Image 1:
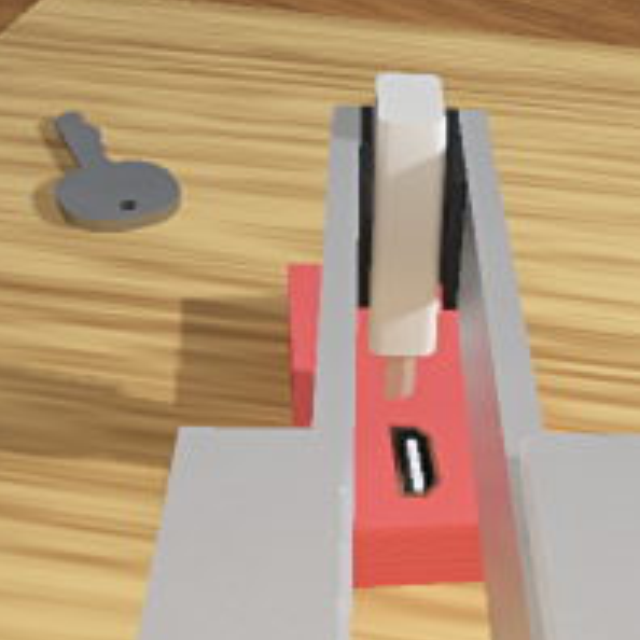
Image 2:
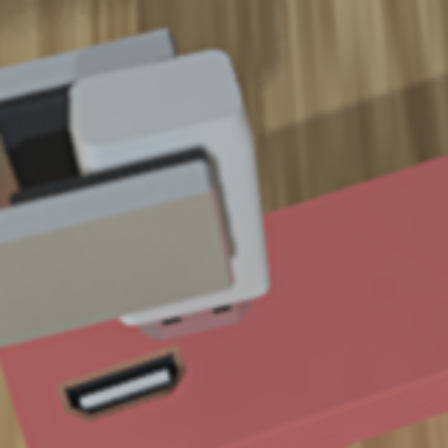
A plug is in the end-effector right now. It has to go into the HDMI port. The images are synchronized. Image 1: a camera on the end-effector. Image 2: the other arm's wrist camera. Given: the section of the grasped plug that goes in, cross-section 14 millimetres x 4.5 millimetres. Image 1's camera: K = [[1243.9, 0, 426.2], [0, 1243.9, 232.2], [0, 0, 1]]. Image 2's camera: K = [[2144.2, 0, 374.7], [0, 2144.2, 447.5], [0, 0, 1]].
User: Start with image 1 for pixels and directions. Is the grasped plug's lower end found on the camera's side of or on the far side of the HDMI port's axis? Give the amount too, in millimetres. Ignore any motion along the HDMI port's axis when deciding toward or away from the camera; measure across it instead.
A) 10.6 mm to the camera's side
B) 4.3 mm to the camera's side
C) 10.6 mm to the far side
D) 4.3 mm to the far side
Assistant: C
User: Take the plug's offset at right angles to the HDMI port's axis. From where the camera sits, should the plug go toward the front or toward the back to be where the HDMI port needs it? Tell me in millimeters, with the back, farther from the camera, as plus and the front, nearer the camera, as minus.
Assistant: -10.6 mm
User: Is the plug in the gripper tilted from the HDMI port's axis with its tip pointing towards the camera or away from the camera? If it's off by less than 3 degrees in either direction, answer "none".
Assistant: none
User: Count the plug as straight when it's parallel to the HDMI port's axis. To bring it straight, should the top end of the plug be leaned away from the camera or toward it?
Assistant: Lean it 2 degrees toward the camera.
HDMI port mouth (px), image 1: (415,459)
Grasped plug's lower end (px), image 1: (398,373)
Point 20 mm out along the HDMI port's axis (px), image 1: (422,350)
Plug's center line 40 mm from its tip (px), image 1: (408,133)
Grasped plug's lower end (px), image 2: (196,316)
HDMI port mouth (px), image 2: (123,386)
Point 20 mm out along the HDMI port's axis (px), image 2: (97,307)
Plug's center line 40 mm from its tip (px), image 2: (161,127)
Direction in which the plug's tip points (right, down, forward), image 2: [0.02, 0.44, 0.90]
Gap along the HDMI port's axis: 7.7 mm
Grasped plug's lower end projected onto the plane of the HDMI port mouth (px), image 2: (203,346)
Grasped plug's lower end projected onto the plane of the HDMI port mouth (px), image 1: (396,412)
